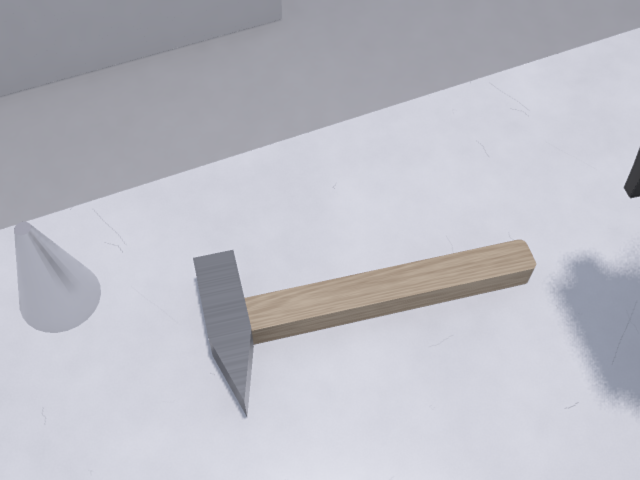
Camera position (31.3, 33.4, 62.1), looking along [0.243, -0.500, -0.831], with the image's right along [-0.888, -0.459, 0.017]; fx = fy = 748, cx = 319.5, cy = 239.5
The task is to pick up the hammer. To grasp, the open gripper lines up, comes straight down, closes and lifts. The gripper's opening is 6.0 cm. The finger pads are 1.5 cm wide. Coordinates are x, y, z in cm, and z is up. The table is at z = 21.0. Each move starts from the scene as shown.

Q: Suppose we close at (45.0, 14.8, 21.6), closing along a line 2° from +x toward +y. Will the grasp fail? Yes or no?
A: Yes

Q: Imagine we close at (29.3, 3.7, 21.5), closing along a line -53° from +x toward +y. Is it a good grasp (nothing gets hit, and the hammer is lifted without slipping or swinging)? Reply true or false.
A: false
